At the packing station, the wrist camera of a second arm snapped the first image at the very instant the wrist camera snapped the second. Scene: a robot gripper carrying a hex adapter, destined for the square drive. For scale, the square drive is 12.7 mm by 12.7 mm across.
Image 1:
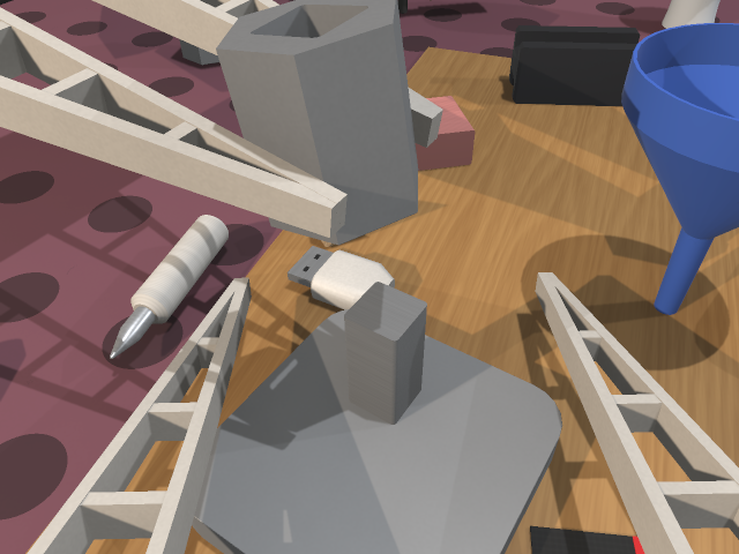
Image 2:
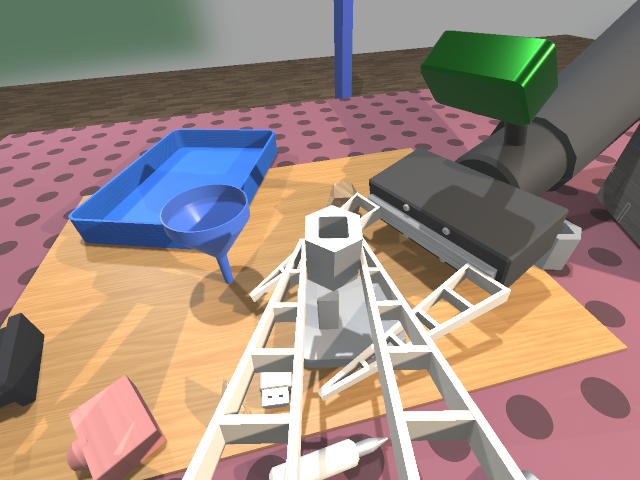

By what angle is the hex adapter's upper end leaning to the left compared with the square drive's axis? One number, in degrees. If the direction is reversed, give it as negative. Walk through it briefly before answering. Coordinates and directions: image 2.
Bottom at (331, 267)
30 mm back along its center line: (333, 227)
If it were straight, that would be at (330, 221)
The difference has a component of 2.2 px to the right
At about 2.23 px/mm, that's 2.2 / 2.23 = 1.0 mm
Its upper end leans asin(1.0 / 30) = 2° that way, so its bottom points to the left
=> -2
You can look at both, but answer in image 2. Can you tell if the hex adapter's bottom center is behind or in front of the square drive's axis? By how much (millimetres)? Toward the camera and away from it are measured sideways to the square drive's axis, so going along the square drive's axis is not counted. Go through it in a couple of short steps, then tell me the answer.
Image 2: bottom at (331, 267), square drive at (327, 292)
Image 1: bottom at (347, 197), square drive at (385, 309)
Let g be the gap along the axis, d the offset away from image 2's camera, and s the offset to the right in image 2
s ≈ 2.8 mm
In image 2 it looks 12.4 mm out along the axis: 0.65 g + 0.76 d - 0.01 s = 12.4
In image 1 it looks 19.6 mm out along the axis: 0.71 g - 0.38 d - 0.59 s = 19.6
Solving: g = 26.5 mm, d = -6.3 mm
=> 6.3 mm in front
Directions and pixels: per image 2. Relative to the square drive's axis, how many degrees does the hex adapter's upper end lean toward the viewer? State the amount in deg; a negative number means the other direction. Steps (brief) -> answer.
Bottom at (331, 267)
30 mm back along its center line: (333, 227)
If it were straight, that would be at (330, 221)
The difference has a component of 6.2 px toward the viewer
At about 1.36 px/mm, that's 6.2 / 1.36 = 4.6 mm
Its upper end leans asin(4.6 / 30) = 9° that way, so its bottom points away from the viewer
=> 9
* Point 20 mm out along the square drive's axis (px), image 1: (386, 231)
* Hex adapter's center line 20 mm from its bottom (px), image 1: (324, 88)
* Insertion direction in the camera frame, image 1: [0.01, 0.74, 0.67]
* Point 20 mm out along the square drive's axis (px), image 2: (326, 268)
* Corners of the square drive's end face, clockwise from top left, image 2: (316, 284), (338, 283), (339, 300), (316, 301)
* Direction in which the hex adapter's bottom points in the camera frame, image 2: [0.01, 0.66, 0.75]
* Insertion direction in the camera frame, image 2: [0.04, 0.76, 0.64]
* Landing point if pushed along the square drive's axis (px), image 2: (332, 300)
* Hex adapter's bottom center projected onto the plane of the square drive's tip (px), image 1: (352, 305)
